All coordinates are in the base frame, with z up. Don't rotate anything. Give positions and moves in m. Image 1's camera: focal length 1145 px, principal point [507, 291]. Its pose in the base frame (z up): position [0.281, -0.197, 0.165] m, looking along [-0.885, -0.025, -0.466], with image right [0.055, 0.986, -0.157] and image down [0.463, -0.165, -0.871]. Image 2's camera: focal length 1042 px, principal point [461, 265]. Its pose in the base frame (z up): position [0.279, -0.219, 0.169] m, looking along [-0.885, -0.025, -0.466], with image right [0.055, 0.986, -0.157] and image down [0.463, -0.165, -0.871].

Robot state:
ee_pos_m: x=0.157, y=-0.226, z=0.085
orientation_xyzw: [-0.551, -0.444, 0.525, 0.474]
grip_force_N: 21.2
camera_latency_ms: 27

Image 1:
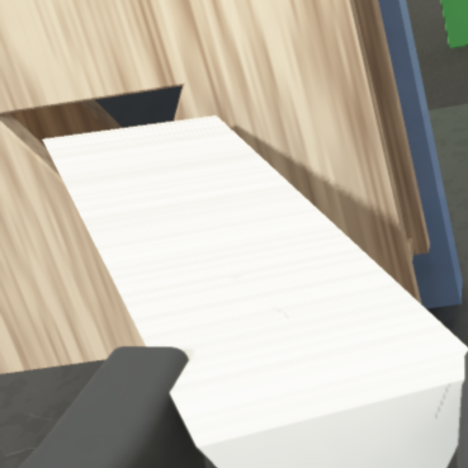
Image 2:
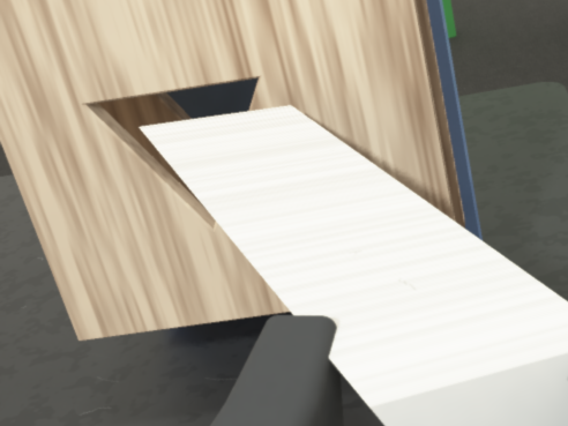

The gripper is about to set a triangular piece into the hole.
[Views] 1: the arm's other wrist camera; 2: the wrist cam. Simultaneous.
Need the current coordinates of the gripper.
x=0.157, y=-0.226, z=0.085
